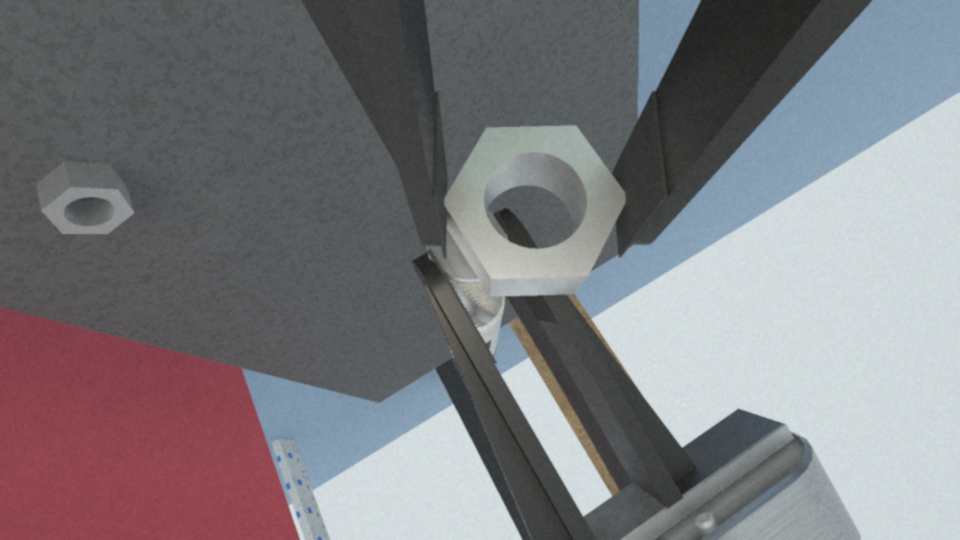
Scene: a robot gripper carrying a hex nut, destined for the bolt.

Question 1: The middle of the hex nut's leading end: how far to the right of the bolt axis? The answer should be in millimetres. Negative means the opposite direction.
15.7

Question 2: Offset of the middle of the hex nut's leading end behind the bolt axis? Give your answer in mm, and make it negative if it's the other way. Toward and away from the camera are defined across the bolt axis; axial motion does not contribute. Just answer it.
5.0

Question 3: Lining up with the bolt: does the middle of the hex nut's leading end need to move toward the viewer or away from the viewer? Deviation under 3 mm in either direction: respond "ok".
toward

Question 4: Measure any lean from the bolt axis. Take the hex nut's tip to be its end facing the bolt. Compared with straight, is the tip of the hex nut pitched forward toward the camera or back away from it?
The tip is pitched back away from the camera.

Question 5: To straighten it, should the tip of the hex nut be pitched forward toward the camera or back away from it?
The tip should be pitched forward toward the camera.

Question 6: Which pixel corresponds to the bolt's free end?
(469, 242)

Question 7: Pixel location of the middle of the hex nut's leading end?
(527, 226)

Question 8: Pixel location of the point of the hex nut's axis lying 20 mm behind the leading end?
(535, 200)

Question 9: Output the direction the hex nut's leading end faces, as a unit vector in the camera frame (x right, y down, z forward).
[0.00, 0.25, 0.97]

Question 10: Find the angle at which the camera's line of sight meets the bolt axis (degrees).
21°

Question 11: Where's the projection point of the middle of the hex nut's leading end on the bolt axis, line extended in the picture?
(468, 238)

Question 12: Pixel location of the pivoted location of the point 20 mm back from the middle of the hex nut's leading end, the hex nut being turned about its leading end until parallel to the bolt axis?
(535, 195)

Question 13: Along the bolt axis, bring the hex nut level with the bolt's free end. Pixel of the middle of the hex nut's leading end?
(526, 231)

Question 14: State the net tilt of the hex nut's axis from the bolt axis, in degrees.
3°
